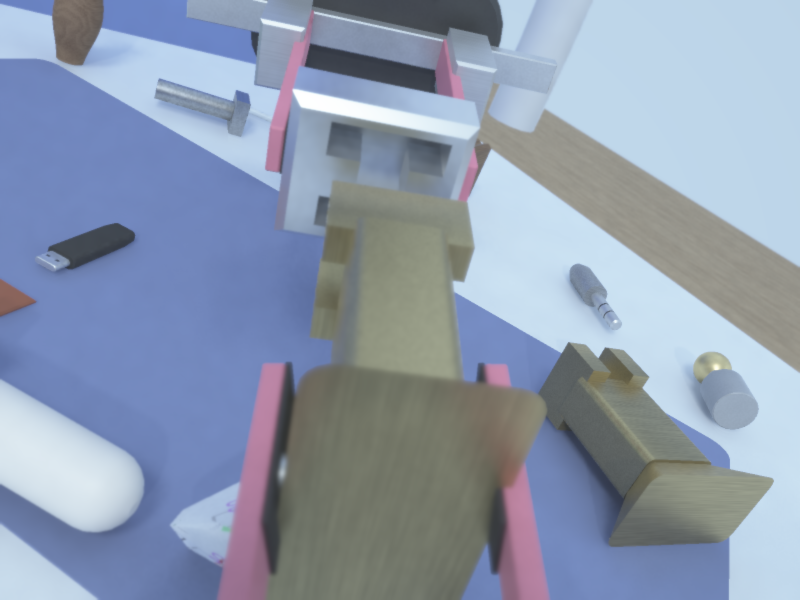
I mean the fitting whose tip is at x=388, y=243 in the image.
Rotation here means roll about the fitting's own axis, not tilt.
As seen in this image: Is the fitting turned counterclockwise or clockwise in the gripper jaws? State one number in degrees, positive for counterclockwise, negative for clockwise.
-10
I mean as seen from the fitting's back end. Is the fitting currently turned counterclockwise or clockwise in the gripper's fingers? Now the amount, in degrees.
Clockwise, 10°
